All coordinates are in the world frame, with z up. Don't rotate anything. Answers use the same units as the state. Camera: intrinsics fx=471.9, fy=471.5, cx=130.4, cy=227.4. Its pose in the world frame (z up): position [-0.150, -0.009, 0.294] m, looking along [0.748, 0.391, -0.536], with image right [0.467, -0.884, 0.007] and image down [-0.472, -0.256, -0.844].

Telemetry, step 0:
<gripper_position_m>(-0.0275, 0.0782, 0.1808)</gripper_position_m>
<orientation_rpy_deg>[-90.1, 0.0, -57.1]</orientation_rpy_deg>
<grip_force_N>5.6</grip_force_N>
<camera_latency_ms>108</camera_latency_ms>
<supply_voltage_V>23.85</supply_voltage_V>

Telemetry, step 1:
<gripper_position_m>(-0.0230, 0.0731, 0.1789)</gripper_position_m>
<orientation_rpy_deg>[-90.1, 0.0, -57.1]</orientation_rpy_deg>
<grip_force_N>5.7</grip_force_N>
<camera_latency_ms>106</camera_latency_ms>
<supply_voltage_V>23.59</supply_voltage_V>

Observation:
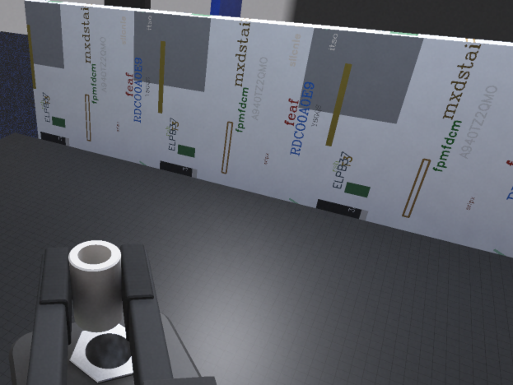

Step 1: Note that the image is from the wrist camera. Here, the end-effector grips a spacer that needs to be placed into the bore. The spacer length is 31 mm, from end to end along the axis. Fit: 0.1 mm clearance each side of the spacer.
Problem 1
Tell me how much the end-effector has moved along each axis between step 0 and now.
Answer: (0.0045, -0.0051, -0.0019)
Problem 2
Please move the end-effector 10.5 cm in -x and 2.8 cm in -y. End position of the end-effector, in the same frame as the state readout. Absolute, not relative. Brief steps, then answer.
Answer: Now at (-0.0230, 0.0731, 0.1789)
Move by (-0.1050, -0.0280, 0.0000)
x: -0.0230 - 0.1050 = -0.1280
y: 0.0731 - 0.0280 = 0.0451
z: 0.1789 + 0.0000 = 0.1789
Answer: (-0.1280, 0.0451, 0.1789)
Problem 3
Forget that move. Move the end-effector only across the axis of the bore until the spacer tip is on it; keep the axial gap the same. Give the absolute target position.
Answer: (-0.0243, 0.0678, 0.1789)
